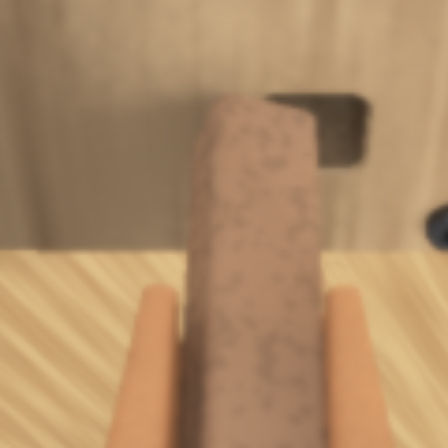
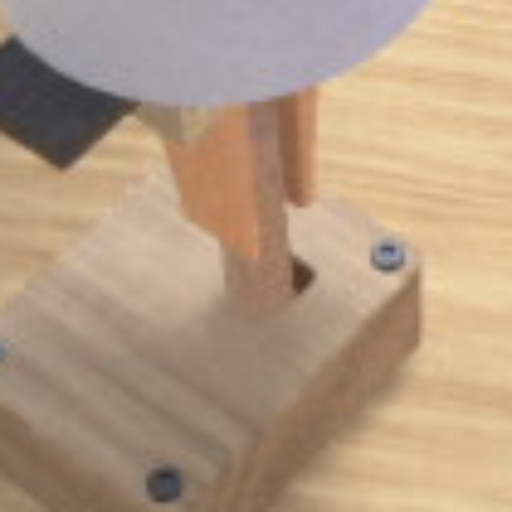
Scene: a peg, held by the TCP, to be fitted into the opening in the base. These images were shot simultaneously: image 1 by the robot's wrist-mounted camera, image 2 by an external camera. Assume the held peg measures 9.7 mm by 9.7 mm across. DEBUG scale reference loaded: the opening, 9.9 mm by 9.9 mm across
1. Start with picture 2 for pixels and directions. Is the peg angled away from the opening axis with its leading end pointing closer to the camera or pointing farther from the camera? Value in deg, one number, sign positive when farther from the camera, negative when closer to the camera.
-1

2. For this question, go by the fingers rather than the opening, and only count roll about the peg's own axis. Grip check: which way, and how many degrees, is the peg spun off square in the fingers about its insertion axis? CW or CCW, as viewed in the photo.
CW 18°

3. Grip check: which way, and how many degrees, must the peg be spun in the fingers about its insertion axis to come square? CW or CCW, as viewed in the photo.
CCW 18°

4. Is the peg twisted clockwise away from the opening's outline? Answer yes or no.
Yes

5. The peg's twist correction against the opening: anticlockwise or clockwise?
The twist correction is anticlockwise.

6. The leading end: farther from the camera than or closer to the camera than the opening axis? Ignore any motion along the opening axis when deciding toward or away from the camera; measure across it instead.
Closer

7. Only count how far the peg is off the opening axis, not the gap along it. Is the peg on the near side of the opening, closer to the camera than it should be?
Yes
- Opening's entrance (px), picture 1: (312, 135)
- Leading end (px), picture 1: (253, 138)
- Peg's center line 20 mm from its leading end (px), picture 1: (251, 308)
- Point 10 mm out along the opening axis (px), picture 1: (316, 217)
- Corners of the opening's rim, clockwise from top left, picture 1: (259, 97), (369, 97), (362, 172), (258, 172)
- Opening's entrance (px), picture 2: (280, 277)
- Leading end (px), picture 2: (260, 296)
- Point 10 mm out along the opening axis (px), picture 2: (278, 242)
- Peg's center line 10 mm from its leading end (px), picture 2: (256, 261)
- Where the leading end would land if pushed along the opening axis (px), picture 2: (260, 297)
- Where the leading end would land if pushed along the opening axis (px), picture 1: (253, 135)

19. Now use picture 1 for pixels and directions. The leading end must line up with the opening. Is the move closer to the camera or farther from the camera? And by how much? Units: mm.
0.2 mm farther
